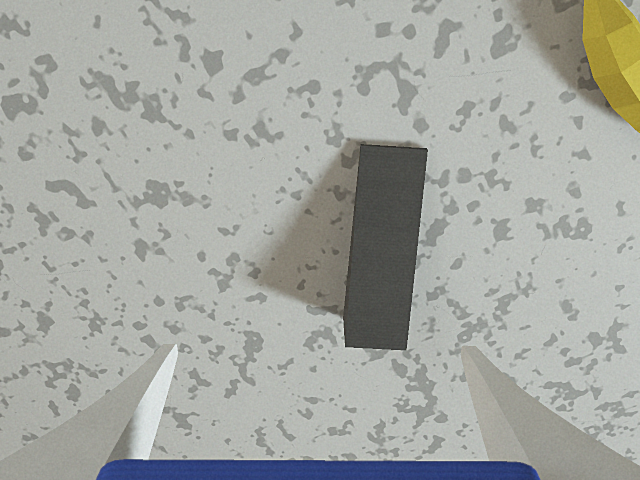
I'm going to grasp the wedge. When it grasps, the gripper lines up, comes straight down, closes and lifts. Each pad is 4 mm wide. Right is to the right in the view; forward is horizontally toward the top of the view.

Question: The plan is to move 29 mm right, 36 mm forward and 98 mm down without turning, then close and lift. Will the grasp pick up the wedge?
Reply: No

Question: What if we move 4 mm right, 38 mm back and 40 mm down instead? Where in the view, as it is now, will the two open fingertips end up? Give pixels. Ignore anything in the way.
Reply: (220, 360) and (437, 362)

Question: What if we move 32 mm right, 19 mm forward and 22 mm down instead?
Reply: (277, 265) and (543, 266)

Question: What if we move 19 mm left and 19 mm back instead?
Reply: (129, 392) and (400, 394)

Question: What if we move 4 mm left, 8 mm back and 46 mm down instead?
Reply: (198, 294) and (422, 295)
